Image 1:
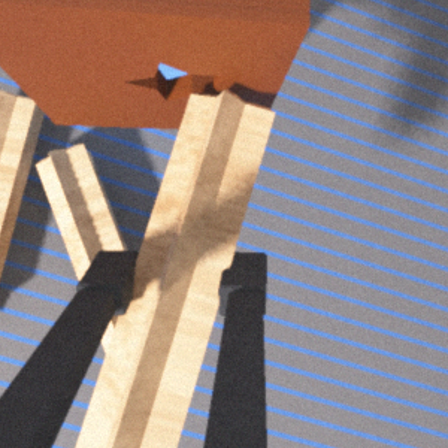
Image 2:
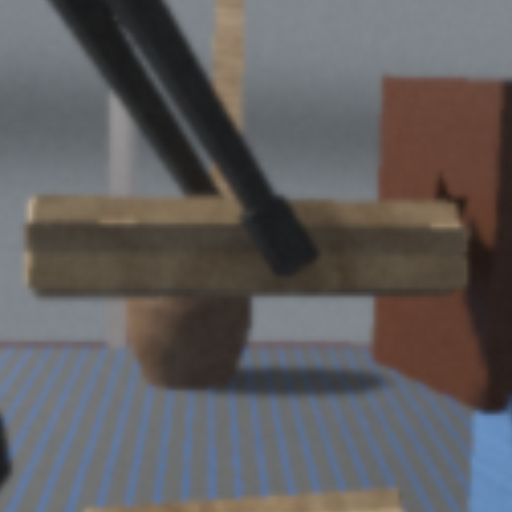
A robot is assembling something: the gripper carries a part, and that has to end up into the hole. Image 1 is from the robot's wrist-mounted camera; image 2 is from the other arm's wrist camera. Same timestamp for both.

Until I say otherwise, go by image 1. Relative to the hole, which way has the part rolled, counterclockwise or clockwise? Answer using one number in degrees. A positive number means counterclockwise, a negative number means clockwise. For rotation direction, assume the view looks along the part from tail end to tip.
0
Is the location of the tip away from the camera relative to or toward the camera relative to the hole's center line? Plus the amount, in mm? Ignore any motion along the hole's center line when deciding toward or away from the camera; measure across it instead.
away, 5 mm
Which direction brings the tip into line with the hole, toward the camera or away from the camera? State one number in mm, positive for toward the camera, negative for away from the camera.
5
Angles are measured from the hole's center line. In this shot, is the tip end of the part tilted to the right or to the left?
It's tilted to the right.
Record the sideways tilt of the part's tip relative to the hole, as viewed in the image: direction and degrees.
Right, 16°
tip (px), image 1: [236, 104]
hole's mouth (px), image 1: [181, 85]
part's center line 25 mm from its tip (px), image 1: [205, 204]
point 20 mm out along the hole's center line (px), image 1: [179, 172]
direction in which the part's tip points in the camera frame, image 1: [0.27, -0.95, 0.17]
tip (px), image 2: [460, 251]
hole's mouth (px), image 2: [444, 225]
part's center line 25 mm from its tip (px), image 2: [345, 250]
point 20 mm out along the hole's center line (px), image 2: [363, 225]
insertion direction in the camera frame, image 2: [0.84, -0.03, 0.54]
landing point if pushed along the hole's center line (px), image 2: [471, 251]
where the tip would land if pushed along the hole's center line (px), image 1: [236, 94]
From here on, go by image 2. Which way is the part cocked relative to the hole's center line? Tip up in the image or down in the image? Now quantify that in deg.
down, 1°
